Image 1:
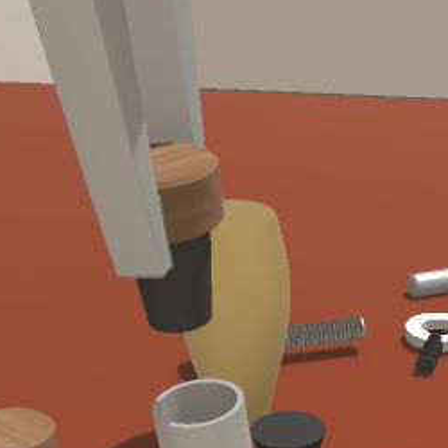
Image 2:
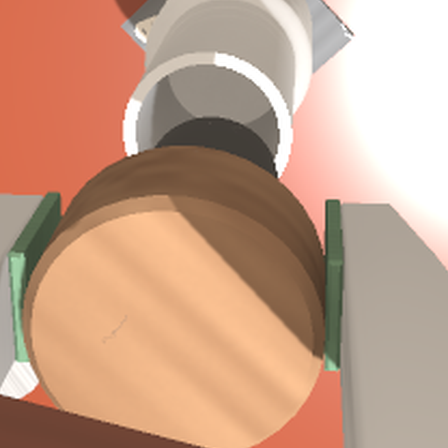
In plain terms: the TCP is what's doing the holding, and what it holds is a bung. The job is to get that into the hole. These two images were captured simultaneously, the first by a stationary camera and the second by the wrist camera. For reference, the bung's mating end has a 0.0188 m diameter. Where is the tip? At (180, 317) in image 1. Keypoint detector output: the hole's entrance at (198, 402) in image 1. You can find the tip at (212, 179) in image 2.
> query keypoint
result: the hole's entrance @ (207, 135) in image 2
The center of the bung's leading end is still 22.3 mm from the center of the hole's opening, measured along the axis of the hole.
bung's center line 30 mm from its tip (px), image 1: (163, 199)
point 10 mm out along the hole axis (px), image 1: (191, 367)
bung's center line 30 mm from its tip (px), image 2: (183, 294)
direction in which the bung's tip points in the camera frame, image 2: [0.05, -0.41, 0.91]
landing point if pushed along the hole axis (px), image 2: (225, 125)
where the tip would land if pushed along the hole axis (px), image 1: (195, 397)
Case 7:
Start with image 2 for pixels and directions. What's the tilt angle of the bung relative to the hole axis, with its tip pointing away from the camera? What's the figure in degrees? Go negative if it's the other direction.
-2.5
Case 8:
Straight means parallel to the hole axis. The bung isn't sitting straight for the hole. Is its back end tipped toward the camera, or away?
Away
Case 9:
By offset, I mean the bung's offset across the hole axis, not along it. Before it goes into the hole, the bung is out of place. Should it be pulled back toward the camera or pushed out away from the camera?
Pushed out
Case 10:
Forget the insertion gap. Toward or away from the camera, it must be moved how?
Away from the camera
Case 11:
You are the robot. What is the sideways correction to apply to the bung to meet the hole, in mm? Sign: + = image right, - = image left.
-2.1 mm
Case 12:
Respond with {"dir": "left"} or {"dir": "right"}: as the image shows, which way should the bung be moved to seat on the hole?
{"dir": "left"}
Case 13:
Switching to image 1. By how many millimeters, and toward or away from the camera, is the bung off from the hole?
2.8 mm away from the camera.
